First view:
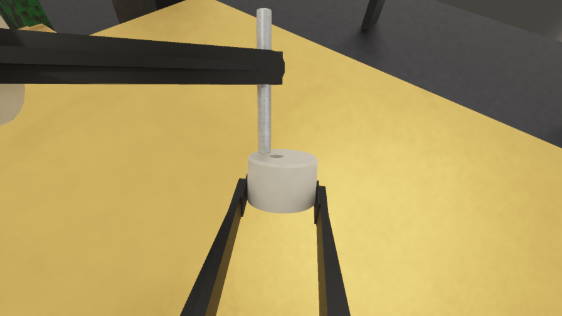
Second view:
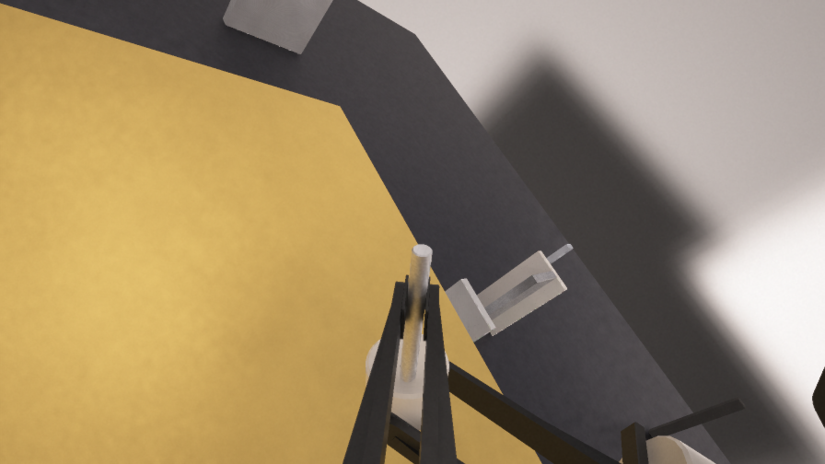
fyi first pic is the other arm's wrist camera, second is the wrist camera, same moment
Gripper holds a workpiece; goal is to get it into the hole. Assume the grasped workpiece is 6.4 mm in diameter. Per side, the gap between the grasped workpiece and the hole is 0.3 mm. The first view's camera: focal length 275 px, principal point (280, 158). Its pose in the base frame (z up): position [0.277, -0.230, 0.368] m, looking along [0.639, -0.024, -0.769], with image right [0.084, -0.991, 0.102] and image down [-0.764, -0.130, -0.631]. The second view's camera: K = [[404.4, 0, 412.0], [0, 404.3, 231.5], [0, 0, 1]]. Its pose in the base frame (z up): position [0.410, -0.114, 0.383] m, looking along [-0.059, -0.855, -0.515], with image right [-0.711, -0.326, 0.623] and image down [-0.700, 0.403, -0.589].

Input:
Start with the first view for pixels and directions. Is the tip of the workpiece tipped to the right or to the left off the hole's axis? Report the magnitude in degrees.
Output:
1.3° right
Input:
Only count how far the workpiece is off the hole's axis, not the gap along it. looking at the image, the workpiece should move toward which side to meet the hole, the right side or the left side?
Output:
the right side
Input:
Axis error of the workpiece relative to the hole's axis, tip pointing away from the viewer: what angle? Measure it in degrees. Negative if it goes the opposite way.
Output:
2.5
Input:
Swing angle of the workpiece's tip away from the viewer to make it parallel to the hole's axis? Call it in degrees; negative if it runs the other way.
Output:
-2.5
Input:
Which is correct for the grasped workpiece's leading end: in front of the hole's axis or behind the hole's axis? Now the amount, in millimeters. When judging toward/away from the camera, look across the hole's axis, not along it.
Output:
1.5 mm in front
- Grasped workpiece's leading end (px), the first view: (264, 152)
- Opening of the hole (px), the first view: (276, 156)
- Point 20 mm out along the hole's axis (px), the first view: (278, 114)
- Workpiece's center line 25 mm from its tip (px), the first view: (264, 98)
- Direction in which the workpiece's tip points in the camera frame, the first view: [-0.01, 0.96, 0.28]
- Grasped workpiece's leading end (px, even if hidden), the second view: (407, 375)
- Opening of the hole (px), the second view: (408, 367)
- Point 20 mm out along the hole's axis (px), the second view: (410, 331)
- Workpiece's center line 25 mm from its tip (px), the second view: (412, 331)
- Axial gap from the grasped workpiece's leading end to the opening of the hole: 2.3 mm
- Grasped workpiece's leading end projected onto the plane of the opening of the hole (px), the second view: (407, 379)
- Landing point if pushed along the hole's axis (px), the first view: (264, 156)
